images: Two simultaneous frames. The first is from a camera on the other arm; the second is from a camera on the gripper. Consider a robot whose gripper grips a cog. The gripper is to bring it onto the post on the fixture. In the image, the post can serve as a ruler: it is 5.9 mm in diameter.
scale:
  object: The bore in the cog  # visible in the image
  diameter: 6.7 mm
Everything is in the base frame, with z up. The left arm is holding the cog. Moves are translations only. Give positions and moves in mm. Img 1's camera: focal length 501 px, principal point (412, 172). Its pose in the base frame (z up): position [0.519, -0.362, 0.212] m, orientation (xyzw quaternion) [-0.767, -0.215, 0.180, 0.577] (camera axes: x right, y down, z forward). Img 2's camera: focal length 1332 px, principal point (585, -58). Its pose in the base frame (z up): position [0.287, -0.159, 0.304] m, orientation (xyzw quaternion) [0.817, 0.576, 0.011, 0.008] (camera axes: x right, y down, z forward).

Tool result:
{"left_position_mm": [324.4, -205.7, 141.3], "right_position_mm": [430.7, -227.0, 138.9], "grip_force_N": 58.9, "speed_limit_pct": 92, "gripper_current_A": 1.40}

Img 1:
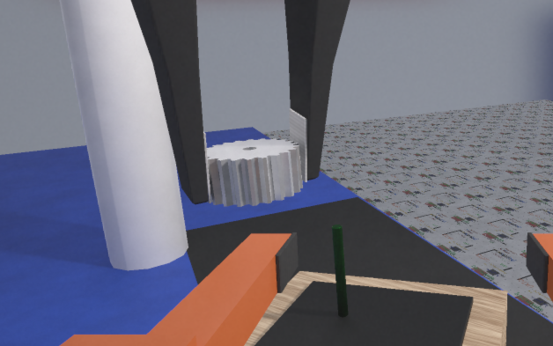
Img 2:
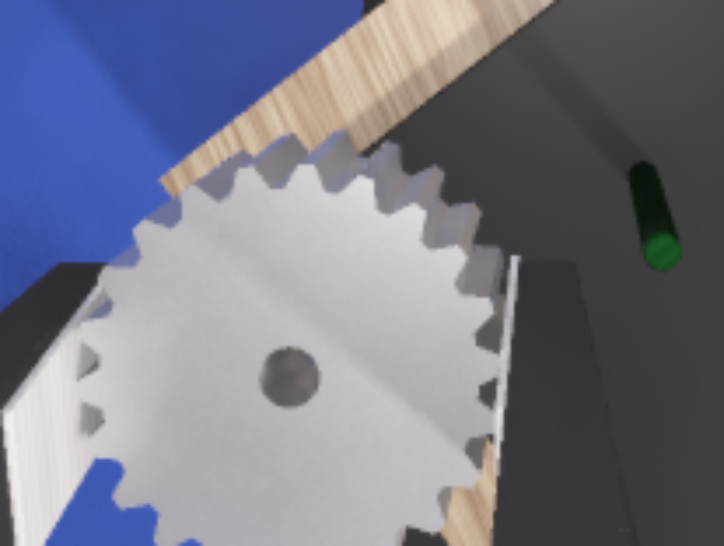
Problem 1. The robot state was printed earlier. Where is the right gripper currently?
[430.7, -227.0, 138.9]

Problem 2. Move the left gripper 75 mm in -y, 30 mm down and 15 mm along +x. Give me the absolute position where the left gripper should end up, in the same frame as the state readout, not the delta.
[339.4, -280.7, 111.3]
